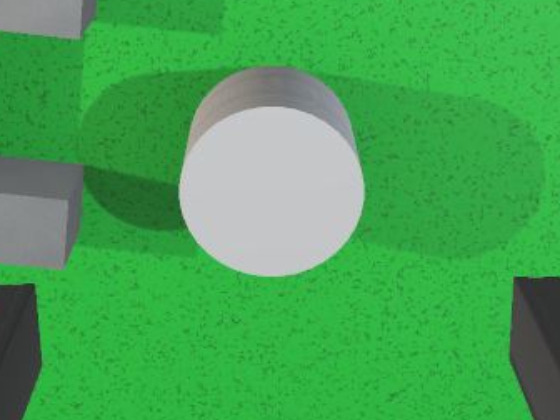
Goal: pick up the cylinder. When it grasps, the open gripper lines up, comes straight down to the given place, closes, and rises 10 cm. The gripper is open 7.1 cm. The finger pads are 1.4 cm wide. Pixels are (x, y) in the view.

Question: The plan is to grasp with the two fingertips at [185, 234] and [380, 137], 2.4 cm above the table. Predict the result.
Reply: It's held firmly, and lifts cleanly.
